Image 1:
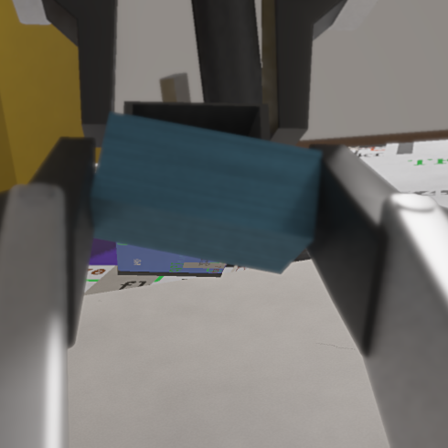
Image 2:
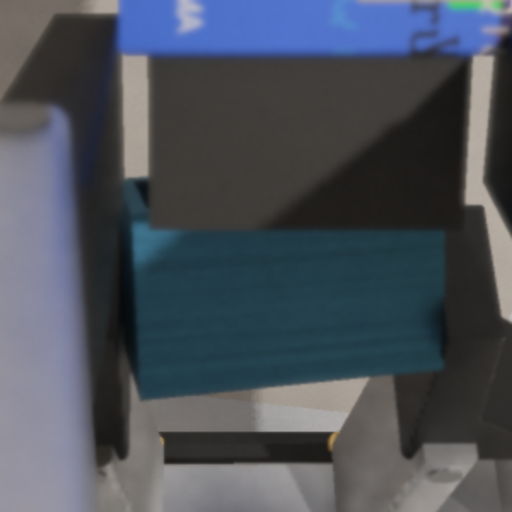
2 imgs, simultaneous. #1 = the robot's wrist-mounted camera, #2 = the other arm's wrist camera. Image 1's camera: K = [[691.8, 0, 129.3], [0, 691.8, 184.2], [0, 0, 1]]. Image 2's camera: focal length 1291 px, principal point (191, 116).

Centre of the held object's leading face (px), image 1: (192, 217)
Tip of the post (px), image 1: (196, 124)
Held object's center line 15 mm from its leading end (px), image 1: (202, 188)
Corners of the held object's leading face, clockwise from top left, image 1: (109, 164), (289, 198), (280, 274), (92, 238)
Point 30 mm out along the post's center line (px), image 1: (212, 45)
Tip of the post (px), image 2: (301, 213)
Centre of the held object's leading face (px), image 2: (275, 183)
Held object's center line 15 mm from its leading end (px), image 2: (278, 306)
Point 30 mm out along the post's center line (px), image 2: (295, 486)
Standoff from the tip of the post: 3 mm
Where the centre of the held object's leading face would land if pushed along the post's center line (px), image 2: (276, 155)
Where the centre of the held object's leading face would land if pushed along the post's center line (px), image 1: (191, 223)
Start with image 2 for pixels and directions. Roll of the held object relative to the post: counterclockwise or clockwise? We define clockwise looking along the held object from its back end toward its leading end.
Clockwise
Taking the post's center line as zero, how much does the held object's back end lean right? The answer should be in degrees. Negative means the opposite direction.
+2
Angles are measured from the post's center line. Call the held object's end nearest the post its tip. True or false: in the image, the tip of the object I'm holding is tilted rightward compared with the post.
False
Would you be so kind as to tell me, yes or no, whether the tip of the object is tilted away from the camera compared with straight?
Yes
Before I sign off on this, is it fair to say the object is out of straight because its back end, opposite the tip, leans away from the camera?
No
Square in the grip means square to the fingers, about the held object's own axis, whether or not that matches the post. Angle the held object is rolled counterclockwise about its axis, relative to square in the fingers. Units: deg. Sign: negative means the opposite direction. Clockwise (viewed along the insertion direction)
-9
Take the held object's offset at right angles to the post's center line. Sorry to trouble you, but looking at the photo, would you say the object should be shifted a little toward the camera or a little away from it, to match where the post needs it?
toward
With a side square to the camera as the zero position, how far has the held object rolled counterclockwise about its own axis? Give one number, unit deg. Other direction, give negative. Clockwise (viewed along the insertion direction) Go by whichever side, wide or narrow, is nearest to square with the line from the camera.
-13
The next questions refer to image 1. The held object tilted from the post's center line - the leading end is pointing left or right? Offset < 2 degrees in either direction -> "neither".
neither
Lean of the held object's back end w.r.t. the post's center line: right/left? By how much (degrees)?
2 degrees right
